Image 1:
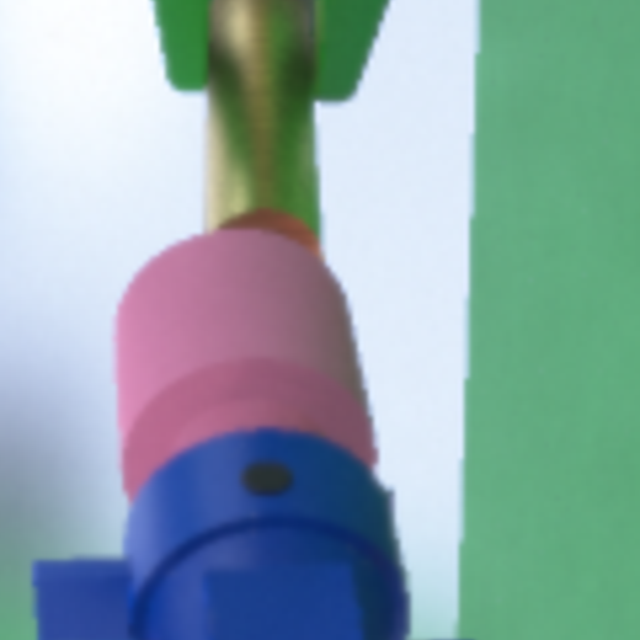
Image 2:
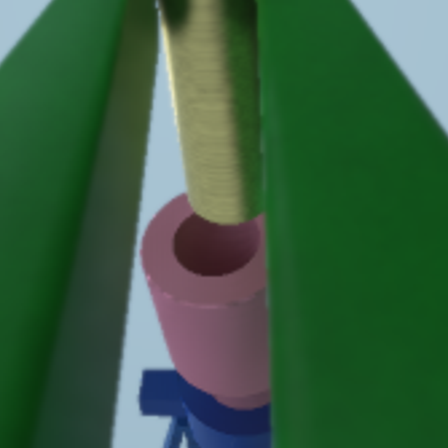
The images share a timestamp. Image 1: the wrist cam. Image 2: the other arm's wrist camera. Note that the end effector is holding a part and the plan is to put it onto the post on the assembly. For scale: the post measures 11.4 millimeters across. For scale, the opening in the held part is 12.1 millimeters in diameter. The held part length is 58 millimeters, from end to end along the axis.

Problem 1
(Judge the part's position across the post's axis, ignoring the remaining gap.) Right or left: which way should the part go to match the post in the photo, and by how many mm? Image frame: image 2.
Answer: Right, 2.7 mm
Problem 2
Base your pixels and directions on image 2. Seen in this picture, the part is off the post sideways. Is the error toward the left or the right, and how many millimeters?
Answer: Toward the left, 2.7 mm
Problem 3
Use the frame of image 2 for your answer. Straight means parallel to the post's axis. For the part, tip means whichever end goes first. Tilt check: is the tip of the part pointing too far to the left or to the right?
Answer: left
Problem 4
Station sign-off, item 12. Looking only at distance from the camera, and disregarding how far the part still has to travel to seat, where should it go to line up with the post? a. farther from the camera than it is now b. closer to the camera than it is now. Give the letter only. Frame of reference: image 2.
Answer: b
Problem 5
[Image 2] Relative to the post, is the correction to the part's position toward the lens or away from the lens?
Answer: Toward the lens
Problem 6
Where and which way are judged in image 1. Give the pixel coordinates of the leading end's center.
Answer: (232,331)
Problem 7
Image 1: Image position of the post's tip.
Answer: (263,262)
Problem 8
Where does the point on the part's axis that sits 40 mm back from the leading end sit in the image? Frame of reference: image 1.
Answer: (270,624)
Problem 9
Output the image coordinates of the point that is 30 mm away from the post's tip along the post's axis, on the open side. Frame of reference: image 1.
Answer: (267,458)
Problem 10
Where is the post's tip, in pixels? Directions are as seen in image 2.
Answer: (230,189)
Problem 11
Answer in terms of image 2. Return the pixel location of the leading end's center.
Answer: (216,239)
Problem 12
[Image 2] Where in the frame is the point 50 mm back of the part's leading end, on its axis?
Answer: (263,440)
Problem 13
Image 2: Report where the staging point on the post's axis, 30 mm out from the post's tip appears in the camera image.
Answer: (246,331)
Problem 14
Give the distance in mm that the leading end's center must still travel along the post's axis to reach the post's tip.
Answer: 10.5 mm
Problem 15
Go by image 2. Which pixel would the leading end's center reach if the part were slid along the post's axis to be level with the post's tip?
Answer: (209,186)
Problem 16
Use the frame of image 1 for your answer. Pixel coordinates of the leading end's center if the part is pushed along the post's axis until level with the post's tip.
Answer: (232,267)
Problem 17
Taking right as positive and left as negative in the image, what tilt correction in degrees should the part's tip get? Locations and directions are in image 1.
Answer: 4.0°
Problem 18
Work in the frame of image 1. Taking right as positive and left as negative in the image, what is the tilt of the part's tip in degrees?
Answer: -4.0°
